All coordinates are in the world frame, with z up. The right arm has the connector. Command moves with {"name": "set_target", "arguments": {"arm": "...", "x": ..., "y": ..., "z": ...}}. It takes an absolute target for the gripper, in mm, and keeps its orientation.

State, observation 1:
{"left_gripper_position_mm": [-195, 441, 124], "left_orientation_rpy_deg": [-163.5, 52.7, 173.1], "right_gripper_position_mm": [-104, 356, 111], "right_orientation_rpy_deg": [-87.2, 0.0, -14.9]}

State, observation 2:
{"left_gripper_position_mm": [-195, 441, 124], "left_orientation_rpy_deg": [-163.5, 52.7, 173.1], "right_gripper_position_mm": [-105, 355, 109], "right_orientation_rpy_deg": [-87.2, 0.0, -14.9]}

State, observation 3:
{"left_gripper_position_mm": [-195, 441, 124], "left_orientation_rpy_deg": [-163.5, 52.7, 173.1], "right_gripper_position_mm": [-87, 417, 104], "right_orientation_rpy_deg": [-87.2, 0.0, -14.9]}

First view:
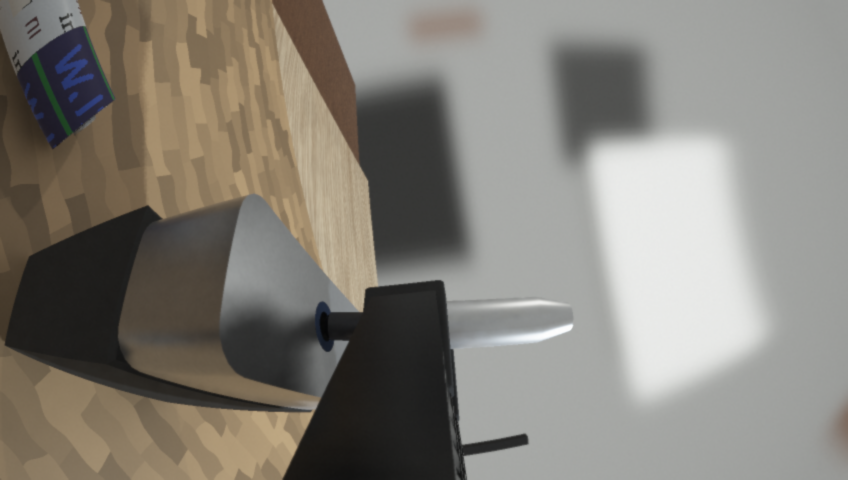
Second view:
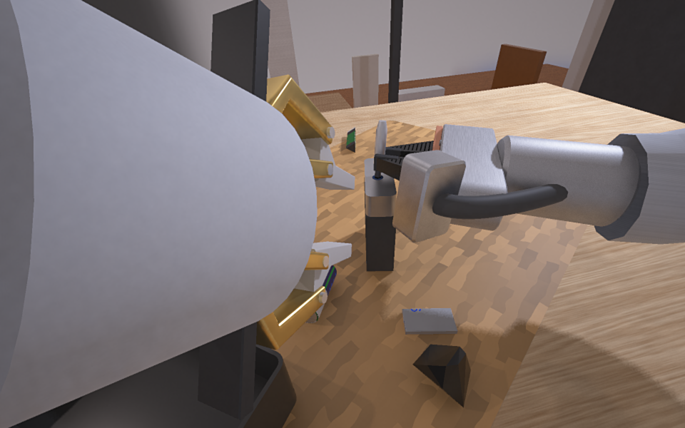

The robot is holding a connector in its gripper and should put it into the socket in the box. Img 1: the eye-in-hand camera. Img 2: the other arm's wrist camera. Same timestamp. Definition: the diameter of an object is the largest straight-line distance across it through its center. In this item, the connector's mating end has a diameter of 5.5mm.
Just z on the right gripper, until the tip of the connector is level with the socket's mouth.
{"name": "set_target", "arguments": {"arm": "right", "x": -87, "y": 417, "z": 104}}
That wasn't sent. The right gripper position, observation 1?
[-104, 356, 111]
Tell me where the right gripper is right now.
[-87, 417, 104]
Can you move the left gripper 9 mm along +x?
{"name": "set_target", "arguments": {"arm": "left", "x": -186, "y": 441, "z": 124}}
